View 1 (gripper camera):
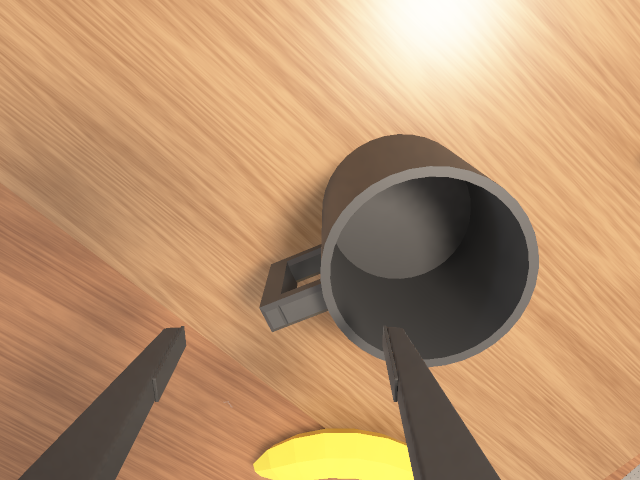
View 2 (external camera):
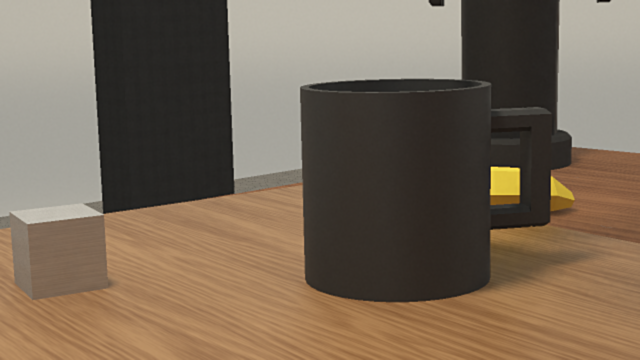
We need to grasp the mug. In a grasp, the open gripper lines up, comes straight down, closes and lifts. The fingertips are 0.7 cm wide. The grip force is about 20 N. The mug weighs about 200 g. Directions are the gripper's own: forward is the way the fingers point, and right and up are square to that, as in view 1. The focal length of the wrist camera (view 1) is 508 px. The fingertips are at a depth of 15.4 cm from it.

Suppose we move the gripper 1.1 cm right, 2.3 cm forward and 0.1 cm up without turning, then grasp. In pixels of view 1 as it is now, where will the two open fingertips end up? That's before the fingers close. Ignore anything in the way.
[234, 298] and [407, 297]

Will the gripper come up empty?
Yes.
